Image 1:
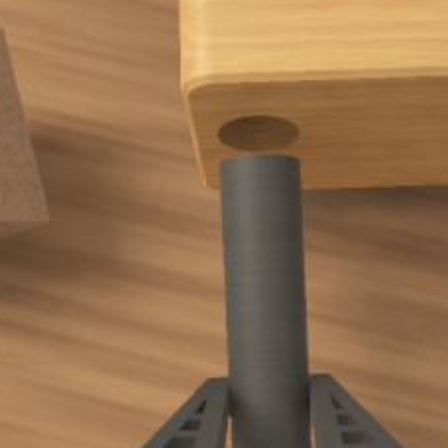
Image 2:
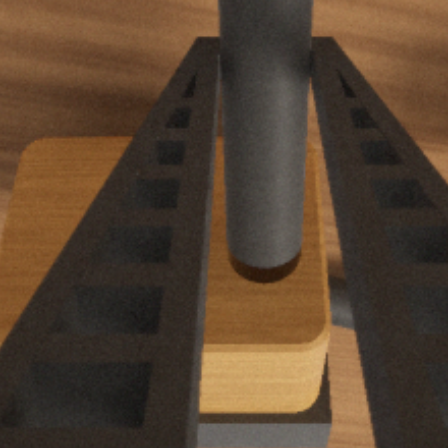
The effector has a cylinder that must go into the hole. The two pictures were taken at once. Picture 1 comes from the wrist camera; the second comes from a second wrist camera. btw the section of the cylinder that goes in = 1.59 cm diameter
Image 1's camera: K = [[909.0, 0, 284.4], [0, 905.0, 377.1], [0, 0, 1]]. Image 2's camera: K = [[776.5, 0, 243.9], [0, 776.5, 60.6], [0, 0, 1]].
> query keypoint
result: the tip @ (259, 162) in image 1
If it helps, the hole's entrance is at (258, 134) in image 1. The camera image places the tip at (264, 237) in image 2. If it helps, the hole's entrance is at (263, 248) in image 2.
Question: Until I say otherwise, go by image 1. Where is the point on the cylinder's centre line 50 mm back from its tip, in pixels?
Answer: (270, 417)
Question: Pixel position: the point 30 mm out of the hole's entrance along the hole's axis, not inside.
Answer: (263, 280)
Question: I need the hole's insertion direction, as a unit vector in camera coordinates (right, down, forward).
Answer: [-0.04, -0.98, 0.17]
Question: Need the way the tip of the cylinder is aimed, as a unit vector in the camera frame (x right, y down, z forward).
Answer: [-0.04, -1.00, -0.04]
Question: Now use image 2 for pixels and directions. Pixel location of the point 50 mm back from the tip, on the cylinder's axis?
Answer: (265, 39)
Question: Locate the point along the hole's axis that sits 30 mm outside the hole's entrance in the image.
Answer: (266, 169)
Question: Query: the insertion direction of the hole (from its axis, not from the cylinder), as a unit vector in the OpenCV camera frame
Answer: [0.00, 0.68, 0.74]
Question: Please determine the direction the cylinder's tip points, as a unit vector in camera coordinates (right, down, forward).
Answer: [0.01, 0.82, 0.58]
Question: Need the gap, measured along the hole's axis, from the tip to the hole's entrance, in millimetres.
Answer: 6 mm
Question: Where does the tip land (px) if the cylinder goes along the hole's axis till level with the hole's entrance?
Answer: (263, 252)
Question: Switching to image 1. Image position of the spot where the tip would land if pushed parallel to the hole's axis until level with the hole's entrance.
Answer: (258, 132)
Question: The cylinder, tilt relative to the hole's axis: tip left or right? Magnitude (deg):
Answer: 0°
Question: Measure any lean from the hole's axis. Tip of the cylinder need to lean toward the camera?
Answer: No
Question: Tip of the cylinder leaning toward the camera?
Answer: Yes
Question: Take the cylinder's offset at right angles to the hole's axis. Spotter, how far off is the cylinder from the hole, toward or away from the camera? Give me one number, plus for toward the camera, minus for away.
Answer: +1 mm
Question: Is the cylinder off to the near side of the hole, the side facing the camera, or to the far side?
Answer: near
